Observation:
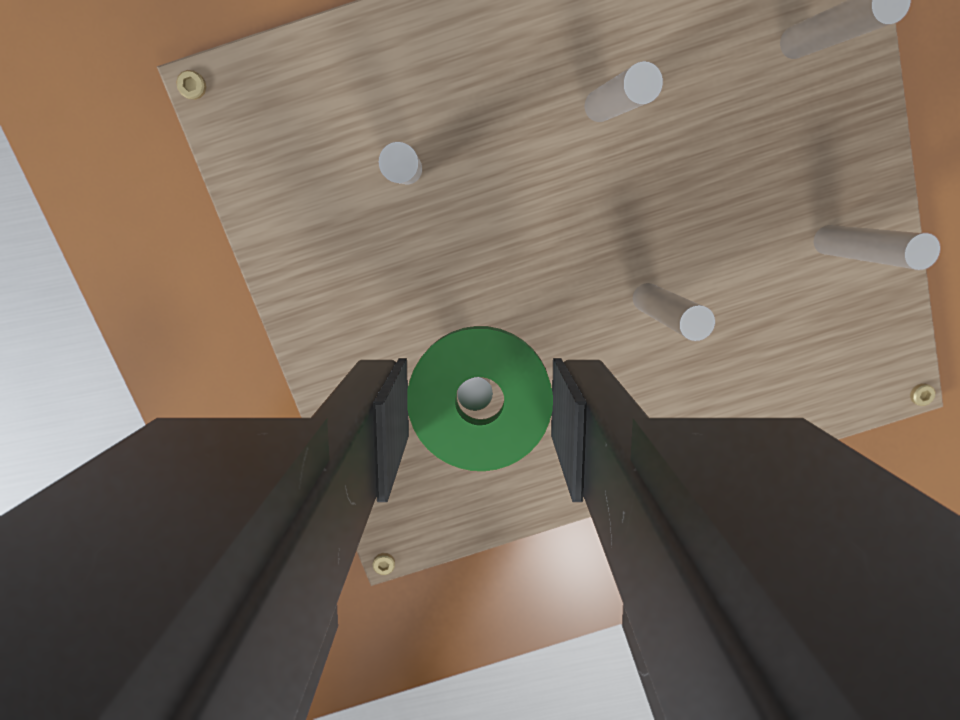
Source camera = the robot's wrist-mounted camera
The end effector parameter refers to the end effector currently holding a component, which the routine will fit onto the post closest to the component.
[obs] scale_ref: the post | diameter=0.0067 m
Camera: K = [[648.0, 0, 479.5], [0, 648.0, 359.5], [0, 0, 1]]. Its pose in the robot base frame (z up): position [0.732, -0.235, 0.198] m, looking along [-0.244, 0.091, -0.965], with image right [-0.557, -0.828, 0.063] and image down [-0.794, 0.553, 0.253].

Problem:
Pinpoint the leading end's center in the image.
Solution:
(480, 395)

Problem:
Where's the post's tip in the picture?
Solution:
(475, 394)

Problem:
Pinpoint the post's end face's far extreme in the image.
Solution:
(478, 410)

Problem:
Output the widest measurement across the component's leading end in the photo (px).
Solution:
141 px

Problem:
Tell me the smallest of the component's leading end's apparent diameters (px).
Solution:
136 px

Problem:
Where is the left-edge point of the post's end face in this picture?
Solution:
(457, 397)

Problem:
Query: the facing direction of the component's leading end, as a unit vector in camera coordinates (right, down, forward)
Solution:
[0.04, -0.17, 0.98]

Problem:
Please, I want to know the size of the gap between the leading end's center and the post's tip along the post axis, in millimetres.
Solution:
2.9 mm

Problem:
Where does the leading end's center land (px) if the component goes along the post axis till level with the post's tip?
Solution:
(479, 390)

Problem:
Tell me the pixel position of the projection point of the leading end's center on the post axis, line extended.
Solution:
(476, 398)

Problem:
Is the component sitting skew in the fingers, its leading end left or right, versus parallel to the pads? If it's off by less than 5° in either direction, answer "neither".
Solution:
neither

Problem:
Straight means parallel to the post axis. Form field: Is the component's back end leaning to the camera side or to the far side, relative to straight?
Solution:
The back end leans 5.8° to the camera side.

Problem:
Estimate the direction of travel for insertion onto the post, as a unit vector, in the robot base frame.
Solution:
[0.00, 0.00, -1.00]

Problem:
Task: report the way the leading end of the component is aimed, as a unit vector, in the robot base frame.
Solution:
[-0.13, -0.04, -0.99]

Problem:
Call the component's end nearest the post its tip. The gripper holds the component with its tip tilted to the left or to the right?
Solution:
The tip is tilted to the right.
